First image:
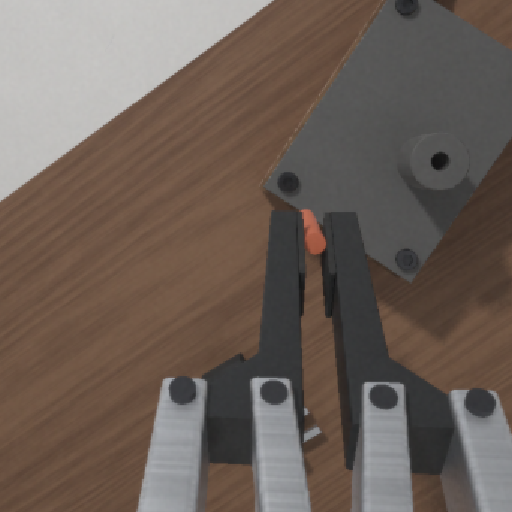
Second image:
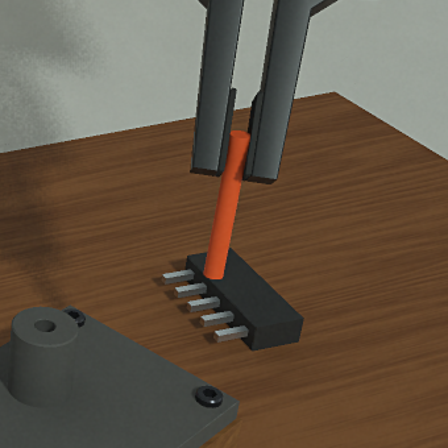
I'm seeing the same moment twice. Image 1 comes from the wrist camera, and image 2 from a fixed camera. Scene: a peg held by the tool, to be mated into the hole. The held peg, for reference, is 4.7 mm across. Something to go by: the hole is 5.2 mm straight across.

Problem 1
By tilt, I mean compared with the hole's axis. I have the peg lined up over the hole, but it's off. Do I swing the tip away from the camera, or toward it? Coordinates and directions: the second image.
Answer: Away from the camera.

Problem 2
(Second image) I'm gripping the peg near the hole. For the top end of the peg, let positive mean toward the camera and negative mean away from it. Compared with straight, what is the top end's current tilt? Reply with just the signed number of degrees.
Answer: -4

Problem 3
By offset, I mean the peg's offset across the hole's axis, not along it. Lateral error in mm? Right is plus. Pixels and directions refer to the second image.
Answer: 38 mm

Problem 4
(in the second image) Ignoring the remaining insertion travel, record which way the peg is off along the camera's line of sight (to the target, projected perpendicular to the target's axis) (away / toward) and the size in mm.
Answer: Away, 15 mm

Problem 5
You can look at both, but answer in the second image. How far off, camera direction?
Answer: 15 mm too far from the camera.
